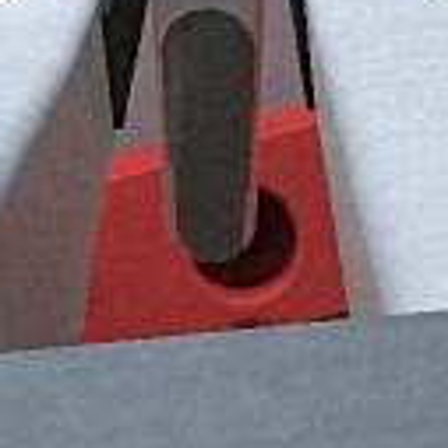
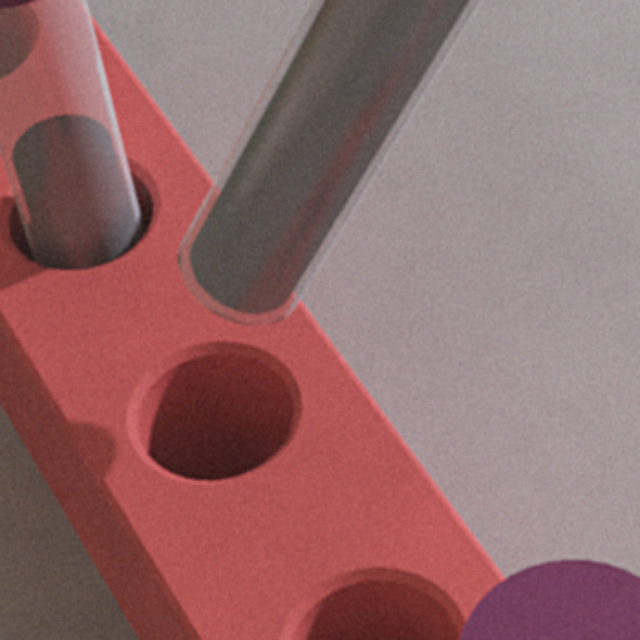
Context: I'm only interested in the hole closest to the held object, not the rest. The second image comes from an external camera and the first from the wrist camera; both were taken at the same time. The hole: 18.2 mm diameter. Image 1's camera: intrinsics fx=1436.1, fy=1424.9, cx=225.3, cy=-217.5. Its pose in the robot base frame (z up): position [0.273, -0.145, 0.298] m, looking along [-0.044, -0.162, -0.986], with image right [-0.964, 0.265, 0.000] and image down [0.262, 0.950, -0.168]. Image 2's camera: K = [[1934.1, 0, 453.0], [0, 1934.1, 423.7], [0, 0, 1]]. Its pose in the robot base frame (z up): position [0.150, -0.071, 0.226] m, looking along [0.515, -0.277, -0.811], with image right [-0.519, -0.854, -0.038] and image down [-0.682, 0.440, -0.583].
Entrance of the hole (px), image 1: (243, 243)
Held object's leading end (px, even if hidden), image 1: (211, 221)
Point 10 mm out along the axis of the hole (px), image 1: (244, 252)
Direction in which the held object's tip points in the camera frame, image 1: [0.00, 0.65, 0.76]
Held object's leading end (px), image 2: (234, 281)
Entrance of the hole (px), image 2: (214, 410)
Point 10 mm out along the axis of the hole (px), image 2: (201, 357)
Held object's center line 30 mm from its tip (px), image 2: (349, 81)
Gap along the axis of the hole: 1.49 cm
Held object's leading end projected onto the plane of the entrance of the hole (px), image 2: (251, 363)
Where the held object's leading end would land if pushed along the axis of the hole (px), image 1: (211, 209)
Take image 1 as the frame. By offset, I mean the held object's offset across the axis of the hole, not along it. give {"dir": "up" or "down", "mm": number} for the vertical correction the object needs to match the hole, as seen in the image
{"dir": "down", "mm": 5.5}
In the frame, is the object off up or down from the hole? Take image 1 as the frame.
up
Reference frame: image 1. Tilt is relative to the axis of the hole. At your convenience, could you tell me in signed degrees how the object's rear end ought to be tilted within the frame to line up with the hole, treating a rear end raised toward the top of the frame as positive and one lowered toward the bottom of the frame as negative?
-31°
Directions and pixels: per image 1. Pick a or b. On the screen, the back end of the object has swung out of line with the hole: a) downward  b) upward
b
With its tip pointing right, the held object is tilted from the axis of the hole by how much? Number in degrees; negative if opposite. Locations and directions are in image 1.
0
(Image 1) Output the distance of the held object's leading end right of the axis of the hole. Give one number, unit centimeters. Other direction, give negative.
-0.54
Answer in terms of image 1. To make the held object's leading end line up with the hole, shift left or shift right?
Right
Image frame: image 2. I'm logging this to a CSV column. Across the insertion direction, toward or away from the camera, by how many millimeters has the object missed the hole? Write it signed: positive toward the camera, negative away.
-5.6
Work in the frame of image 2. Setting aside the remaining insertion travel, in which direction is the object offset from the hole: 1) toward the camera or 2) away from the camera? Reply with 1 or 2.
2
